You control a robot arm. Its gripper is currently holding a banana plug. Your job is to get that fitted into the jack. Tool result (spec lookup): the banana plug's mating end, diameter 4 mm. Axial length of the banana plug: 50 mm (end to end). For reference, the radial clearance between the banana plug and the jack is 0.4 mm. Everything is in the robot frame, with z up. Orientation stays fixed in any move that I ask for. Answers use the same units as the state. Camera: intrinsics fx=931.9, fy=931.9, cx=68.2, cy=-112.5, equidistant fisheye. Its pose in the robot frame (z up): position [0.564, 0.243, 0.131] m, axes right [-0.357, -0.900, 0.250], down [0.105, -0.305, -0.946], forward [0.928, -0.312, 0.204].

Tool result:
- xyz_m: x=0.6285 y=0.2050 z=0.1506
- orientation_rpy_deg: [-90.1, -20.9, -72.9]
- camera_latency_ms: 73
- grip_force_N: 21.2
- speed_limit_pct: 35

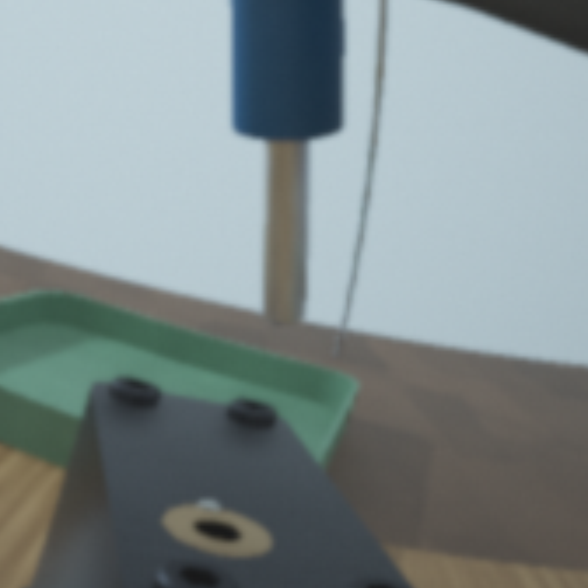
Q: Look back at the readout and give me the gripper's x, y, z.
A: x=0.6285 y=0.2050 z=0.1506
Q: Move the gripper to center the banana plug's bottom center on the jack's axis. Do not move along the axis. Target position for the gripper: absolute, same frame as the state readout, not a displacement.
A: x=0.6285 y=0.2049 z=0.1506
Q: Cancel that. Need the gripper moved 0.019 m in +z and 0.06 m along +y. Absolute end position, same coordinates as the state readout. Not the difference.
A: x=0.6285 y=0.2650 z=0.1696
